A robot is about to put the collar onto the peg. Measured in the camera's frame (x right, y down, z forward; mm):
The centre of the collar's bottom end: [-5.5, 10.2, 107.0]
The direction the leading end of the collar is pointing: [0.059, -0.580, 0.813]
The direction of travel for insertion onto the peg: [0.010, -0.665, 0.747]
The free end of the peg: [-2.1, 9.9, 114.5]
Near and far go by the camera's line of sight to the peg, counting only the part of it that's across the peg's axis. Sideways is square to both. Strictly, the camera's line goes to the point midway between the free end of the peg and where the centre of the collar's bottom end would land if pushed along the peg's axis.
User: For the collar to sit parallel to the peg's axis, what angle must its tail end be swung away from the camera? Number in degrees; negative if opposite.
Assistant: 6.0
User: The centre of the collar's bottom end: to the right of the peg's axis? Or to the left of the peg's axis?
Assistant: left
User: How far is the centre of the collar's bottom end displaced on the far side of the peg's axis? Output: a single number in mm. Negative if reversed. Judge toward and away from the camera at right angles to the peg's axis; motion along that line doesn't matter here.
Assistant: -4.5
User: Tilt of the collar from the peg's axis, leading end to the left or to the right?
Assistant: right
